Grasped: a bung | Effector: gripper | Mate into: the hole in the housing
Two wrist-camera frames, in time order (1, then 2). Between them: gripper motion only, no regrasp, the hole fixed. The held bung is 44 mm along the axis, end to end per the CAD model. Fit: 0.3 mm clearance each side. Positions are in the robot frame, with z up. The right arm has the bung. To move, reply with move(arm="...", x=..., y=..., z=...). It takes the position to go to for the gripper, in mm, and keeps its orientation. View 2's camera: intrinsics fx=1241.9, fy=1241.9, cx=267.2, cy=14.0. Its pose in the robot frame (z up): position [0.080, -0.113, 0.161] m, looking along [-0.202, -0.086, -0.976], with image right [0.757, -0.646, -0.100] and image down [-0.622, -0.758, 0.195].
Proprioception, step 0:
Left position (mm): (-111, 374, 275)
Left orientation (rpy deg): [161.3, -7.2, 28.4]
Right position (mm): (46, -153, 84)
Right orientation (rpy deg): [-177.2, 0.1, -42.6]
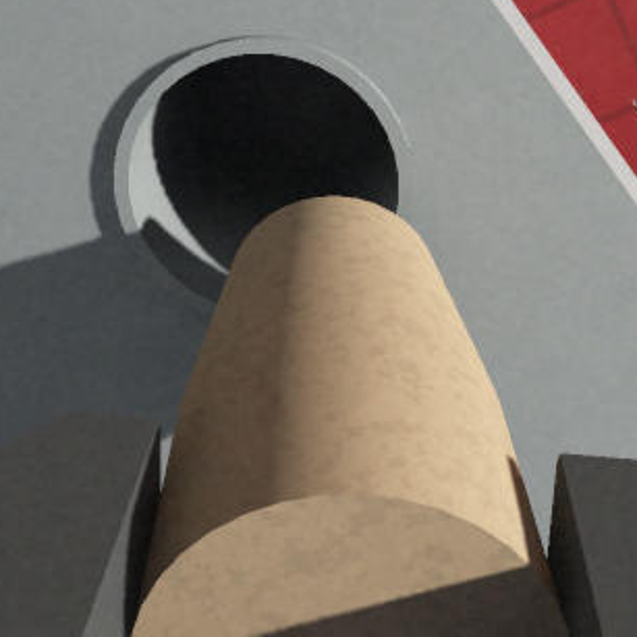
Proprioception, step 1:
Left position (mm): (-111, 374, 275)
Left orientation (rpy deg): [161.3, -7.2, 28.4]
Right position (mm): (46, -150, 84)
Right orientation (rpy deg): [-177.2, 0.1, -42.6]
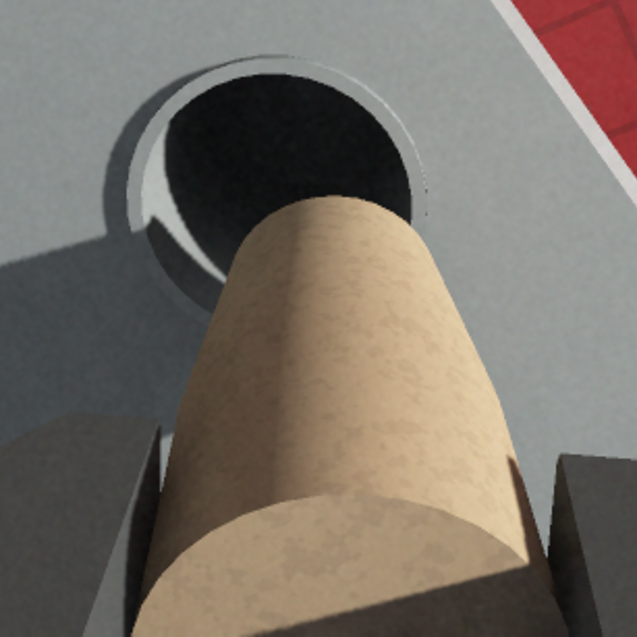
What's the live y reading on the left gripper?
374 mm
